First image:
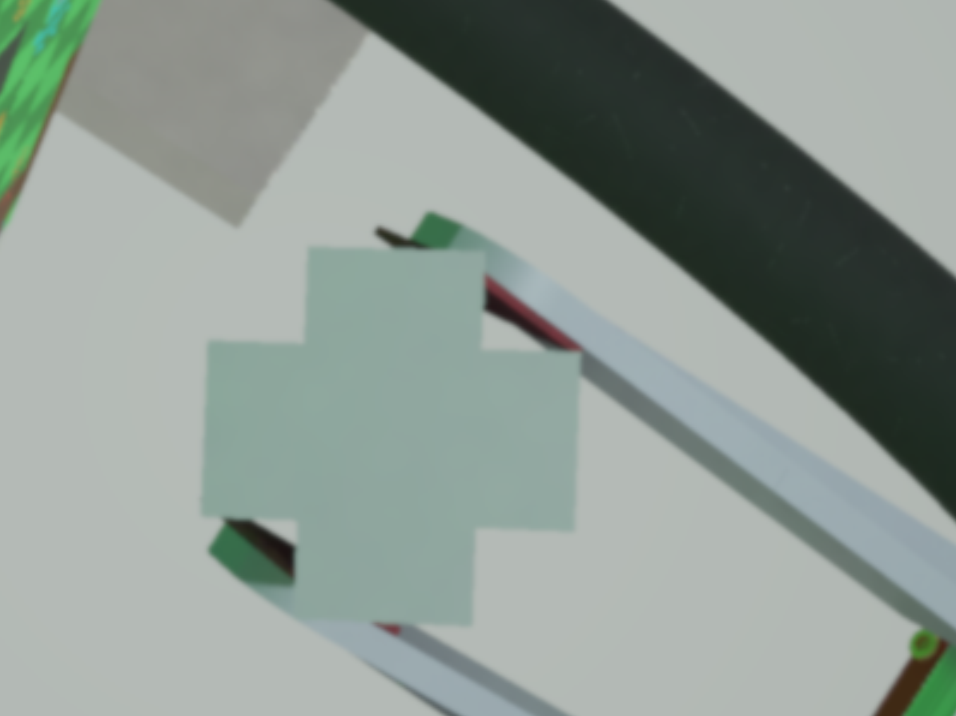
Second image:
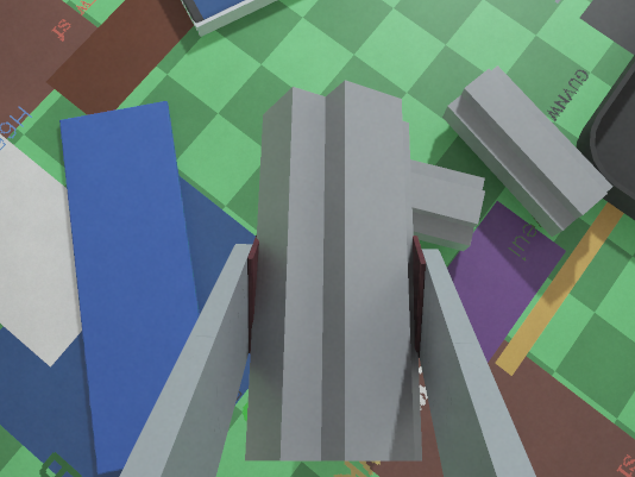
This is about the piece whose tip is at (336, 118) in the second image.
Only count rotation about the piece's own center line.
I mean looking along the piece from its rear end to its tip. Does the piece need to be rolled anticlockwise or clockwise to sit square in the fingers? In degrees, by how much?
31 degrees anticlockwise
